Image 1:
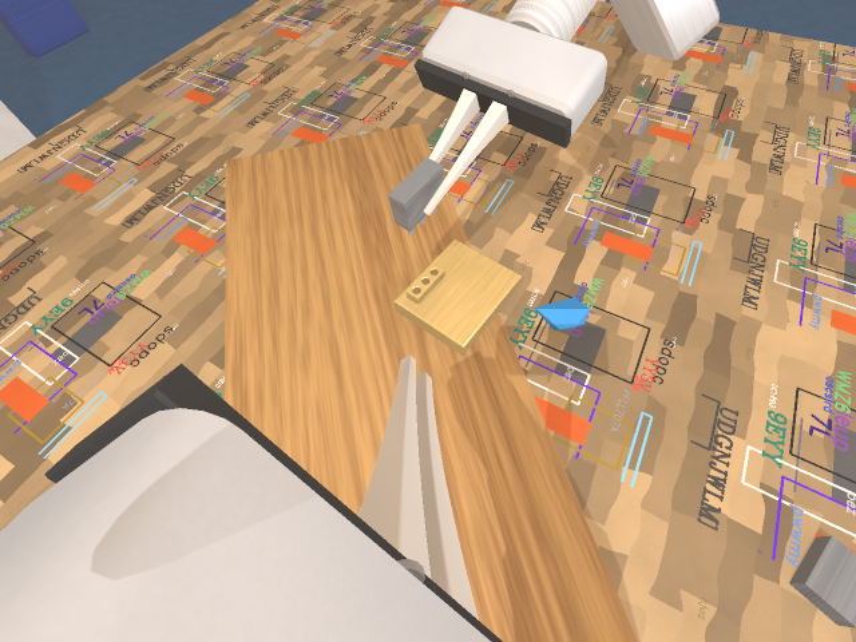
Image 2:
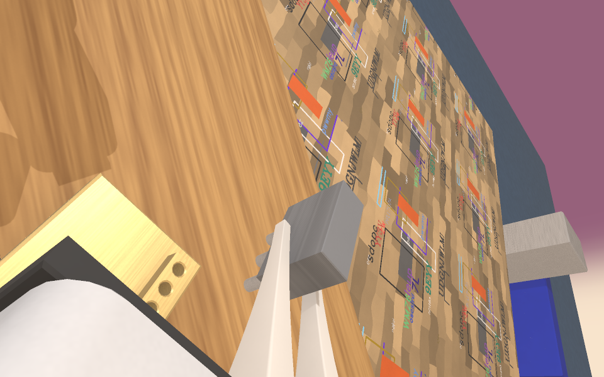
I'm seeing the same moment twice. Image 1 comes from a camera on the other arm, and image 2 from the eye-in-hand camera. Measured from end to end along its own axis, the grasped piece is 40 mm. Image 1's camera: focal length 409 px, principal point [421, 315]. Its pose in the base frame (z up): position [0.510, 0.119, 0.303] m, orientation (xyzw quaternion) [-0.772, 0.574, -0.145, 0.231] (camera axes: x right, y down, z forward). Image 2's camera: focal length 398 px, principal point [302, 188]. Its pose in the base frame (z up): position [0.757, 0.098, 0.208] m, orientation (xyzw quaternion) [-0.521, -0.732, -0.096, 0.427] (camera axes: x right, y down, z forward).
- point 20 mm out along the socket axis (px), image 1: [424, 265]
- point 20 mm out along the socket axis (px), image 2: [188, 282]
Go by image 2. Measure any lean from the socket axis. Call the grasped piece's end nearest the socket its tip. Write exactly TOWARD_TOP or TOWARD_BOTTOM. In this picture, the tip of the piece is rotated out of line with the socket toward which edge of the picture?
TOWARD_BOTTOM
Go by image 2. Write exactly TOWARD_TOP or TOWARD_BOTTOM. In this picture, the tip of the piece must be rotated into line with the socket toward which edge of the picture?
TOWARD_TOP
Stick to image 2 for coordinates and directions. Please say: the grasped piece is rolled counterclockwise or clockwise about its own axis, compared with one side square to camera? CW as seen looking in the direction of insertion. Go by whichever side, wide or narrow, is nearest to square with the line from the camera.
counterclockwise
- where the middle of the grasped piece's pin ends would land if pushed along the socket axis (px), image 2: [165, 288]
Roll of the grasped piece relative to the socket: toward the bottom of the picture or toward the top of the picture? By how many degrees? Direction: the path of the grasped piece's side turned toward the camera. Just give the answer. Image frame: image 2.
up, 1°
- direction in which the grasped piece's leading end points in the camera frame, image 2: [-0.75, 0.39, 0.53]
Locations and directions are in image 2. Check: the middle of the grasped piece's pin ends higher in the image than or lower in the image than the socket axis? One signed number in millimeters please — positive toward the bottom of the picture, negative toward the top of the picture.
0.0
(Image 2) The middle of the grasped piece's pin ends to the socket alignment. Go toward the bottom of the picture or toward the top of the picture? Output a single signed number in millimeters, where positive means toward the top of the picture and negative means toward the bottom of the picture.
0.0
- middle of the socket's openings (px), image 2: [165, 288]
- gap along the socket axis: 69.4 mm
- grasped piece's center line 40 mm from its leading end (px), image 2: [345, 225]
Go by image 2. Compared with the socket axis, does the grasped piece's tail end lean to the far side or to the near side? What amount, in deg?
far side, 5°
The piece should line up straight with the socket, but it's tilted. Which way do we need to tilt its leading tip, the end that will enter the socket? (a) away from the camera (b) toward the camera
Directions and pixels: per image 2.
a
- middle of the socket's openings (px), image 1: [425, 280]
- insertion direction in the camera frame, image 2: [-0.73, 0.30, 0.62]
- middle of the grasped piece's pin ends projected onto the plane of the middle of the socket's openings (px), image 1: [425, 280]
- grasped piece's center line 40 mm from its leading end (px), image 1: [415, 180]
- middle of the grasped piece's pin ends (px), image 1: [422, 221]
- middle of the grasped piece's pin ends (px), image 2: [259, 261]
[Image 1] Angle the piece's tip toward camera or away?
toward
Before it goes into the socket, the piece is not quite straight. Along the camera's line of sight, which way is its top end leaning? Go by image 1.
Toward the camera
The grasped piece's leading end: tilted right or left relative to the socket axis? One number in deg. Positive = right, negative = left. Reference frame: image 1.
4
